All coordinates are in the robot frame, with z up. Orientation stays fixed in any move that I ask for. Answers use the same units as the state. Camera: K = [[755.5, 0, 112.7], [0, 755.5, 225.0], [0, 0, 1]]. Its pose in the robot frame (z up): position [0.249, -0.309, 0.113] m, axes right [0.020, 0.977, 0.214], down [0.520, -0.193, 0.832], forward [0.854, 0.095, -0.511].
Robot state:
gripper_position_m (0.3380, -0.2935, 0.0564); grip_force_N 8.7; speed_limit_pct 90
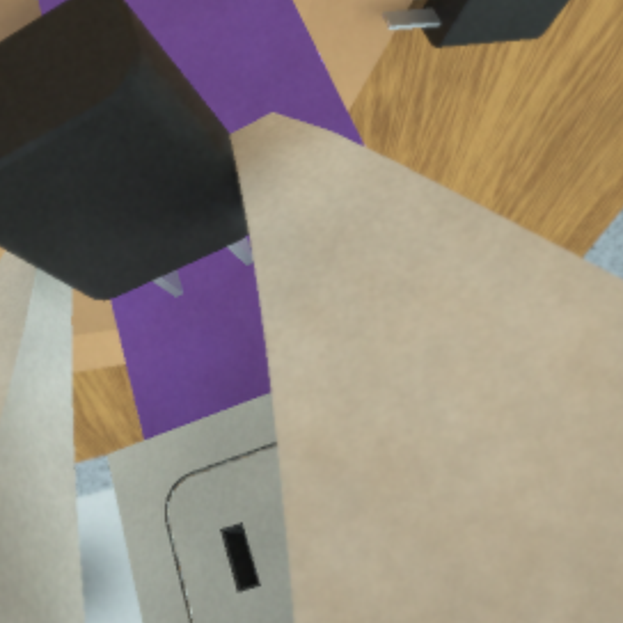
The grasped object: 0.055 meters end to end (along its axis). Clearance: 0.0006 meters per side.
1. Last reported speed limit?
90%
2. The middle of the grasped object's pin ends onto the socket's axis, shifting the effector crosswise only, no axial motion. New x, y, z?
(0.3394, -0.2960, 0.0988)
